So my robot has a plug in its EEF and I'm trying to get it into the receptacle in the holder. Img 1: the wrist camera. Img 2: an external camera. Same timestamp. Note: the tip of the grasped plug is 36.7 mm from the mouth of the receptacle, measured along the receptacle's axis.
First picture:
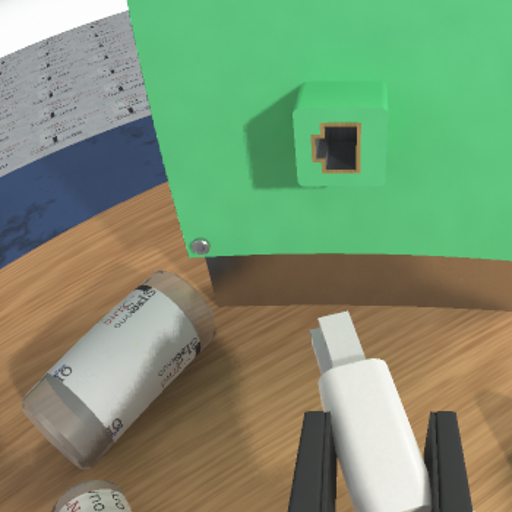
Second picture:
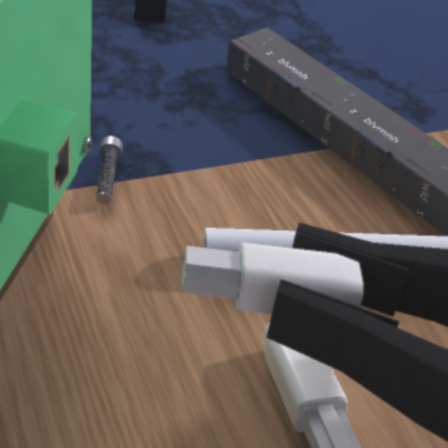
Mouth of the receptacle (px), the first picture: [340, 148]
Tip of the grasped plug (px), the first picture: [334, 330]
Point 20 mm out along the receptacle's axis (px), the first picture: [336, 192]
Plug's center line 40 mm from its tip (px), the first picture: [389, 490]
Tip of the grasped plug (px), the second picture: [183, 269]
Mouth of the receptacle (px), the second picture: [63, 163]
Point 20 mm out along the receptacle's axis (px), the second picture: [130, 182]
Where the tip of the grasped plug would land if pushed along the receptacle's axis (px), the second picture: [63, 231]
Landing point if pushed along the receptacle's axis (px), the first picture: [341, 230]
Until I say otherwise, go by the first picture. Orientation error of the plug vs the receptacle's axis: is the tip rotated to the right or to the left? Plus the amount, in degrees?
Left, 17°
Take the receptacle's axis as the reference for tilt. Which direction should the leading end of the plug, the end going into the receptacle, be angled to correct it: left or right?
right
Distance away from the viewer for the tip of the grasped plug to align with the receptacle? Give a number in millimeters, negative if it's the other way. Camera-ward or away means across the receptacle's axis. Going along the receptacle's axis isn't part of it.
-25.5
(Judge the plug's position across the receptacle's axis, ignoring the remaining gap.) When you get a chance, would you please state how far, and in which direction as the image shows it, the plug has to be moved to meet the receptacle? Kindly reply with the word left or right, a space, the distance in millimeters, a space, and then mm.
left 2.1 mm
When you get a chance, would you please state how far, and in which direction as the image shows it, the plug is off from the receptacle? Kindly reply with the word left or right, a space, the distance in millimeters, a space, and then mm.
right 2.1 mm
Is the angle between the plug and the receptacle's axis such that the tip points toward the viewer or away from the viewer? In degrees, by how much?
Toward, 1°
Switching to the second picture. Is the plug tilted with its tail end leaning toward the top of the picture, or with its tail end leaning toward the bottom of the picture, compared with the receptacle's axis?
Up
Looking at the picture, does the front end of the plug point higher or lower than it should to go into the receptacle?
lower
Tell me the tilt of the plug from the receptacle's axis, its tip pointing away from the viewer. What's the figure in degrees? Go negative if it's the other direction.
-15
